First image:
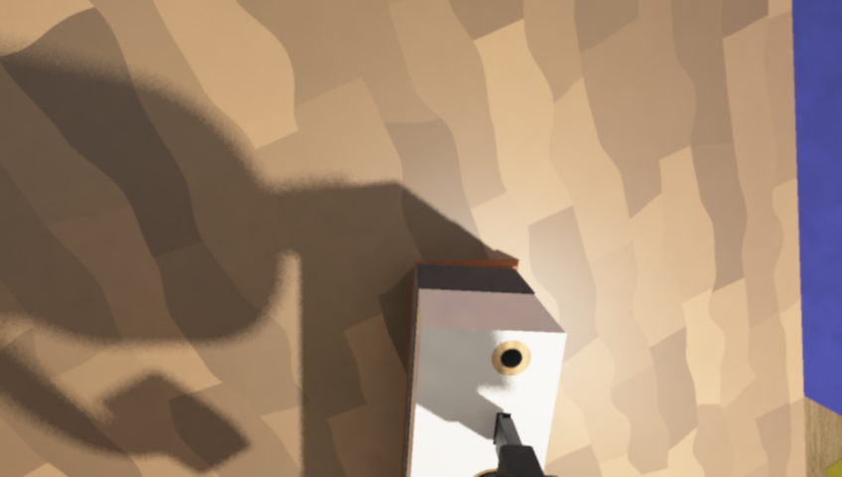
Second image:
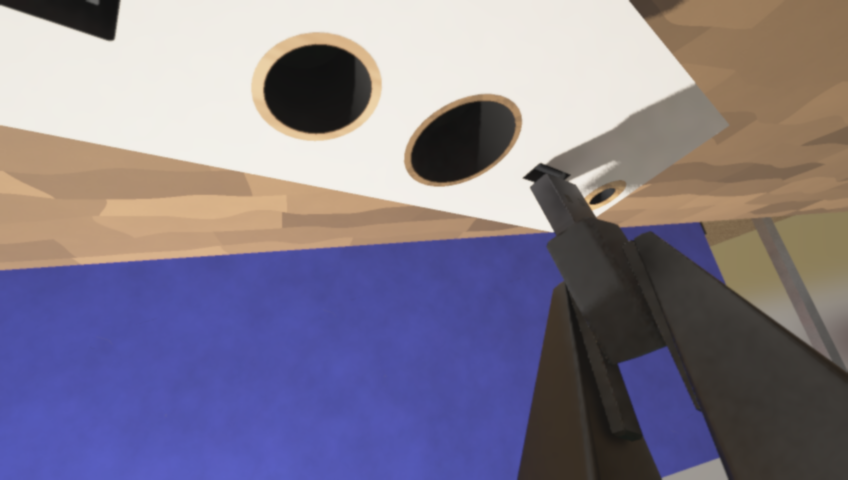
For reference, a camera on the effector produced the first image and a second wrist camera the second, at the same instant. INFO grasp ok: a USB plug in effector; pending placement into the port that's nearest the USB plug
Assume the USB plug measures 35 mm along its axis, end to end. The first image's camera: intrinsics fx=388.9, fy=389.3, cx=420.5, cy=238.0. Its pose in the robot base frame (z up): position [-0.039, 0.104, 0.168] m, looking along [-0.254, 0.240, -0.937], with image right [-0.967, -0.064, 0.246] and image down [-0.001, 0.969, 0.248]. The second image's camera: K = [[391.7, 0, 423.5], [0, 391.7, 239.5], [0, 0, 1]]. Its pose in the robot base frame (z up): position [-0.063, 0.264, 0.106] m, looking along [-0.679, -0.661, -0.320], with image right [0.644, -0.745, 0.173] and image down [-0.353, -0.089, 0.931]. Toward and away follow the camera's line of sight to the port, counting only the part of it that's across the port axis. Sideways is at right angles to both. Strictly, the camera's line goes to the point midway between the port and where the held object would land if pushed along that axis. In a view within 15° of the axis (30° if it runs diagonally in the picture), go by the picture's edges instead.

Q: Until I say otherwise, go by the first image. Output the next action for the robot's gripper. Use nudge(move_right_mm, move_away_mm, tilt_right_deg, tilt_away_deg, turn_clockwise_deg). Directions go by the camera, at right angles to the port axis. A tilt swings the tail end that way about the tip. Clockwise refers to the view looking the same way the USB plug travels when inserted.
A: nudge(0.0, 0.1, -1, 0, 0)
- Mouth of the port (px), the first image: (502,429)
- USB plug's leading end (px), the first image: (503,434)
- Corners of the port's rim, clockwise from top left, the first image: (496,412), (511,412), (507,445), (492,444)
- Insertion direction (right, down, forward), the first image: [-0.03, -0.24, 0.97]
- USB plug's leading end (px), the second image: (552,185)
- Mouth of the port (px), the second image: (547,176)
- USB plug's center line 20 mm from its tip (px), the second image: (603,269)
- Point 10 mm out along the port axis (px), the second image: (570,215)
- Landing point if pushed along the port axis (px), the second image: (547,176)
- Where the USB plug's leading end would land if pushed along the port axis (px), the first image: (501,428)
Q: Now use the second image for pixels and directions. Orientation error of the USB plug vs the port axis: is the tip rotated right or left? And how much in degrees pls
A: 0.3° right
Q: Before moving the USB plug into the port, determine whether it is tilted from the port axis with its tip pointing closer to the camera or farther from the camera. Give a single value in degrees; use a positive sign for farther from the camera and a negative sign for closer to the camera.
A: -0.5
